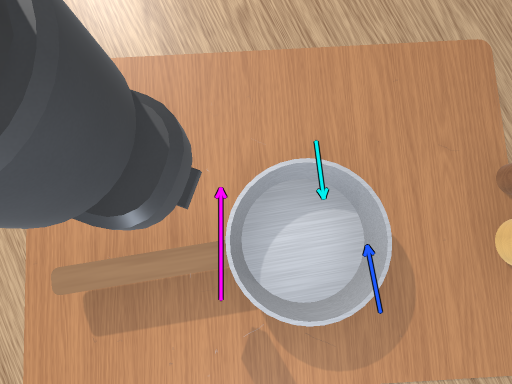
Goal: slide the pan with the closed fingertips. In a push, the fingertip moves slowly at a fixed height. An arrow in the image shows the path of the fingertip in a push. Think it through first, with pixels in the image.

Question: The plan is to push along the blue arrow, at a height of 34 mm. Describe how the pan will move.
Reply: Center of mass: (289, 242)
Path: (380, 311) to (367, 246)
Looking along the push, its line passes 60 mm right of the center of mass.
Pushing on the right turns it counterclockwise.
Answer: It slides, and turns counterclockwise by about 25° (seen from above).
